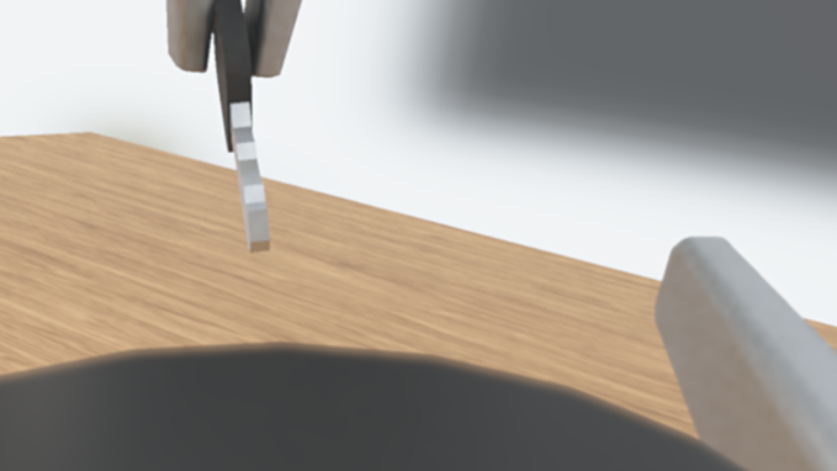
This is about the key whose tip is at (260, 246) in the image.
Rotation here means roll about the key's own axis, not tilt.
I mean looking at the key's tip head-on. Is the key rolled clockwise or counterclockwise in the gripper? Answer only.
counterclockwise

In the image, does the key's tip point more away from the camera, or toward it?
toward

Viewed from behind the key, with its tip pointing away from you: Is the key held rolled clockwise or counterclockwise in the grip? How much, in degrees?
13.6 deg clockwise
